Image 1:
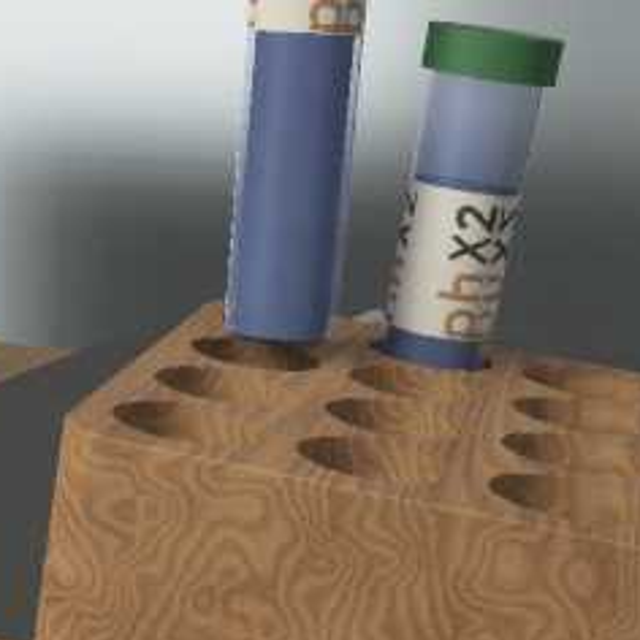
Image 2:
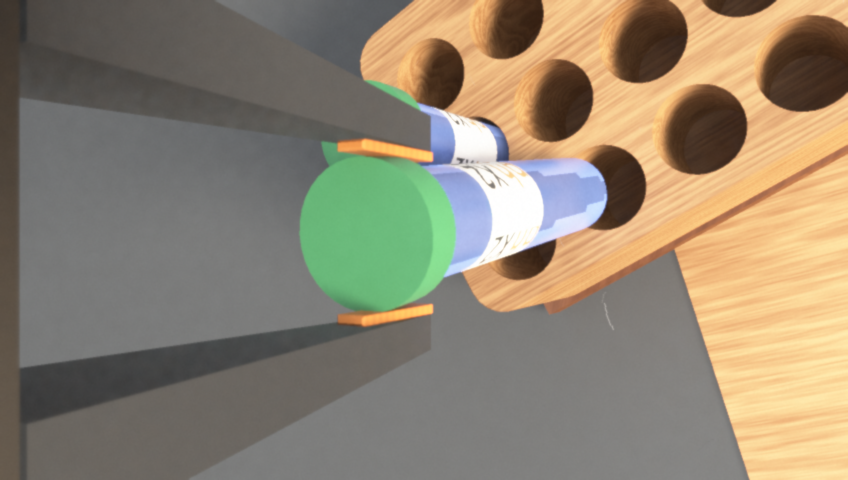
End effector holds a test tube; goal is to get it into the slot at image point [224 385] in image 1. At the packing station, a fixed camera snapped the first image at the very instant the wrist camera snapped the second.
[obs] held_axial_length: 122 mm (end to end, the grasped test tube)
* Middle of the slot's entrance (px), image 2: (698,129)
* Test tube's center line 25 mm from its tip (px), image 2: (545,199)
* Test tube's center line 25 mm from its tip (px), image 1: (289,214)
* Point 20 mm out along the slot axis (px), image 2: (686,120)
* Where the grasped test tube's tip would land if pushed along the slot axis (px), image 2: (573,194)

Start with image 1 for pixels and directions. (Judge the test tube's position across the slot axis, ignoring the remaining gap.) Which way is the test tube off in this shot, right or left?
It's off to the right.
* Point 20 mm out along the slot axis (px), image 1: (241,281)

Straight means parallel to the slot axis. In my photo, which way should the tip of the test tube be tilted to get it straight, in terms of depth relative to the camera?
Away from the camera

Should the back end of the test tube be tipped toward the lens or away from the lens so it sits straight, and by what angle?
Toward the lens, 3.3°

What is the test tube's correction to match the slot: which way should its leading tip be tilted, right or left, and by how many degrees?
Left, 5.0 degrees

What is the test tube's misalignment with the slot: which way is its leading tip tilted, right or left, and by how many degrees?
Right, 5.0 degrees
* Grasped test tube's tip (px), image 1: (279,336)

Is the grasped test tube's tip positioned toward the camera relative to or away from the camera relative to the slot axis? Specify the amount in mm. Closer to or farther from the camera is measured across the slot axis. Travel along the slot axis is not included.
Away, 41 mm
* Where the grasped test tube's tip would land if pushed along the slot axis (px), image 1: (277,348)
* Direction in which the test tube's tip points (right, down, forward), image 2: [0.46, -0.10, 0.88]
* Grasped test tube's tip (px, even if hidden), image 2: (571,194)

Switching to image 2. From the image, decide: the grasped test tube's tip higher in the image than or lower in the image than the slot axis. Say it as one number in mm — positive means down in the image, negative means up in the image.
+18

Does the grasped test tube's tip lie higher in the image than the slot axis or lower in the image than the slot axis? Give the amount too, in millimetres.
Lower, 18 mm
